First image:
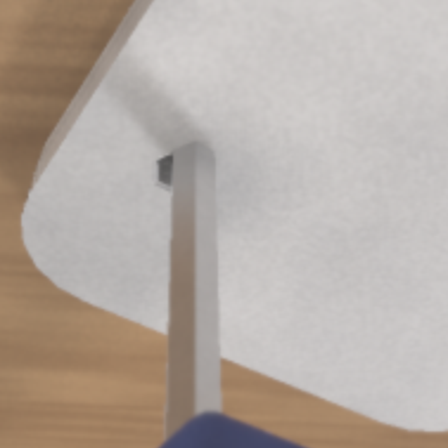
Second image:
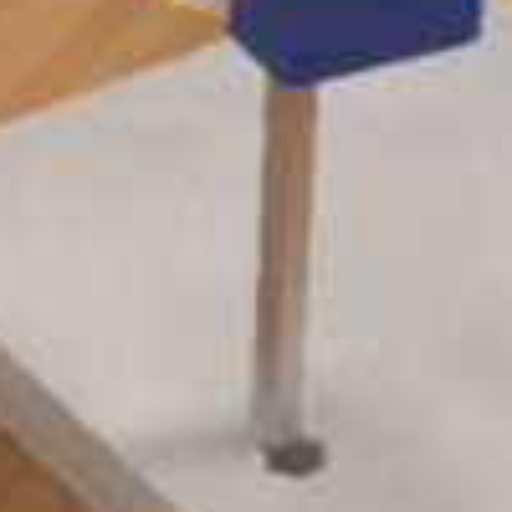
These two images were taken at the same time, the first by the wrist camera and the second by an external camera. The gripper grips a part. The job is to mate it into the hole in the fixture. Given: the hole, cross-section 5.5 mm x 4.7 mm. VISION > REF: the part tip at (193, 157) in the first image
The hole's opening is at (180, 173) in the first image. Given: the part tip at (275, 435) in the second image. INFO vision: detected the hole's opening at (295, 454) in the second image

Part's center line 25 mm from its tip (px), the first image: (193, 361)
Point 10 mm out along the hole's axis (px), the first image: (171, 244)
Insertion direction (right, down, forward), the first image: [0.02, -0.61, 0.79]
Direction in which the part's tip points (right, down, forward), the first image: [-0.05, -0.61, 0.79]
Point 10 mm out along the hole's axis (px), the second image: (296, 352)
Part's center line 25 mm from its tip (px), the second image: (288, 163)
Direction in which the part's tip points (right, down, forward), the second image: [-0.01, 0.75, 0.66]
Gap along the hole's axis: 0.3 mm
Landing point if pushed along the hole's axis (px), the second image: (275, 437)
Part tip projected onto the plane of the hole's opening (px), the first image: (193, 155)
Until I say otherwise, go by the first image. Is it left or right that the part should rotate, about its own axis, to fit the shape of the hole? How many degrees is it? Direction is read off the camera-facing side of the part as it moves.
Left, 5°
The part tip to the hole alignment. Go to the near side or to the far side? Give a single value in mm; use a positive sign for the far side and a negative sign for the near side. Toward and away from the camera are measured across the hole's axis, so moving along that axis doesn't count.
2.5
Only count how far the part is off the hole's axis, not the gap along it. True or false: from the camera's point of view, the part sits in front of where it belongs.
True
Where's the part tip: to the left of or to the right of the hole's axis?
Right
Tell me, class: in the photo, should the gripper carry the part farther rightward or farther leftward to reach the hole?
It should carry it farther leftward.
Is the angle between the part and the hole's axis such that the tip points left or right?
Left
